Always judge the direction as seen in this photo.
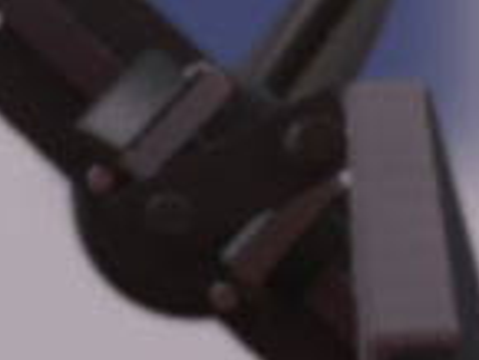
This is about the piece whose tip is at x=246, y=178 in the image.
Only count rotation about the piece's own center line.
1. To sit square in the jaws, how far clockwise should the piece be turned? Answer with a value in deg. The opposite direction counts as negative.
-19.8
